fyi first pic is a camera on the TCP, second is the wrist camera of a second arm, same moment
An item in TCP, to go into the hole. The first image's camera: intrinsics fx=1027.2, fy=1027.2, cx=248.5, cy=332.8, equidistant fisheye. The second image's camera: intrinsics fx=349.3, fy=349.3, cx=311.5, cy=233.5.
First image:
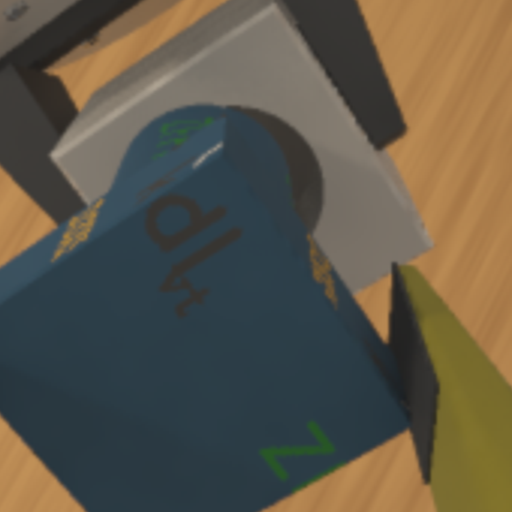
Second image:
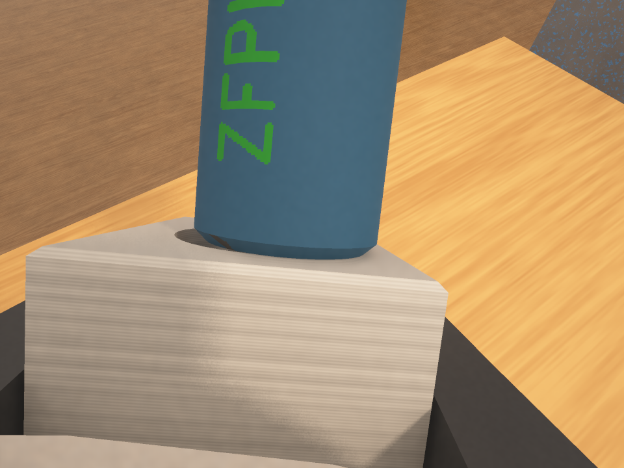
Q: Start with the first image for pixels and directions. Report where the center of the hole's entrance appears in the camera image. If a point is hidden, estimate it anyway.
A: [233, 194]
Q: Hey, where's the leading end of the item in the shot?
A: [204, 185]
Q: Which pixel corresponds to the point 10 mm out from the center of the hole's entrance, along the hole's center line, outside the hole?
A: [233, 211]
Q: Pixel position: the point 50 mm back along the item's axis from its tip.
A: [190, 291]
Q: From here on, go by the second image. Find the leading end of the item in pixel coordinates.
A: [286, 243]
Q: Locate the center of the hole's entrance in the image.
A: [268, 239]
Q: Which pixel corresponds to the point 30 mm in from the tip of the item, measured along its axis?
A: [302, 69]
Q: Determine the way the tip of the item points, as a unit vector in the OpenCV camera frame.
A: [-0.10, 0.99, 0.11]
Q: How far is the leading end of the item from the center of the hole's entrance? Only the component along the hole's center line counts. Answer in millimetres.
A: 0.1 mm
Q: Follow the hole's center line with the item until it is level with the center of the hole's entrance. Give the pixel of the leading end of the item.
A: [286, 244]
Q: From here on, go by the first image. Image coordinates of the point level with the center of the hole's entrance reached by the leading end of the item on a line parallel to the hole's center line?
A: [204, 185]
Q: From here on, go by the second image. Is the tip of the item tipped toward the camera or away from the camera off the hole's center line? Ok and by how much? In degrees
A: 0.0 deg
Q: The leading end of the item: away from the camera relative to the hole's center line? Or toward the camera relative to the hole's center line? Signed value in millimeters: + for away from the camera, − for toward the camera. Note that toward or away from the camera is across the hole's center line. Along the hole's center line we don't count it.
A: -4.6
